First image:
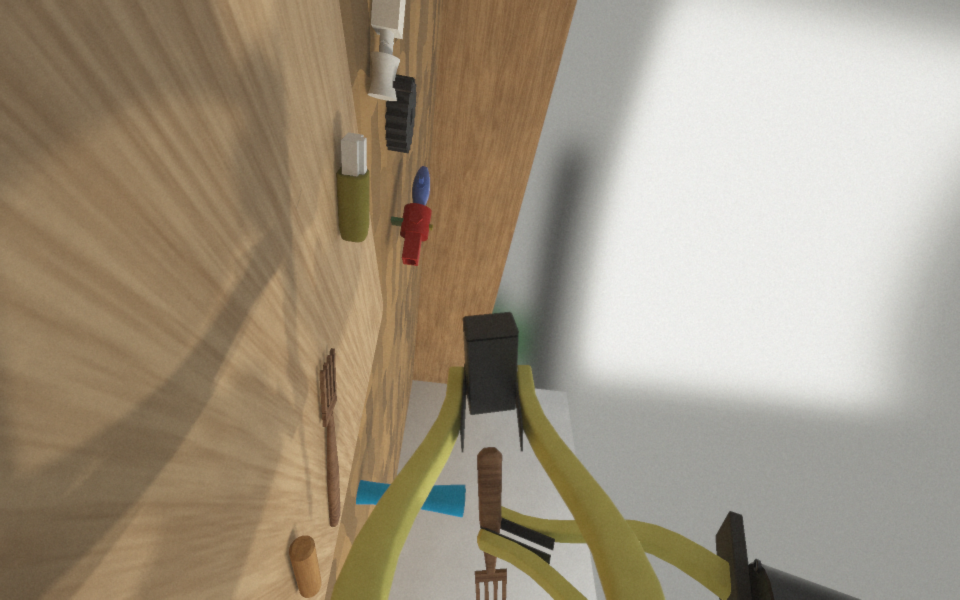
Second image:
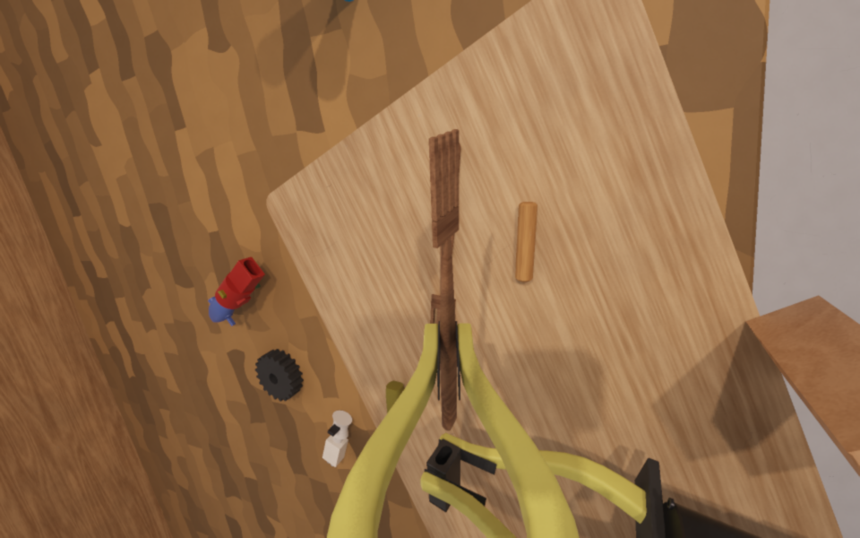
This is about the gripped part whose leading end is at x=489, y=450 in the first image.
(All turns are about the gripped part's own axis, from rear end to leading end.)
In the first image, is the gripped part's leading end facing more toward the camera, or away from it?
toward
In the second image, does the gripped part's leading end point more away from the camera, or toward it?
away
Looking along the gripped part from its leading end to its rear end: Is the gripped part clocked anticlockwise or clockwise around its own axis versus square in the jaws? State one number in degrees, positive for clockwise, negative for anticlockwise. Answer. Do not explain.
-27
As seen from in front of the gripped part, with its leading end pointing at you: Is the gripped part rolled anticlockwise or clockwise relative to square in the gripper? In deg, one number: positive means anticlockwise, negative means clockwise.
27
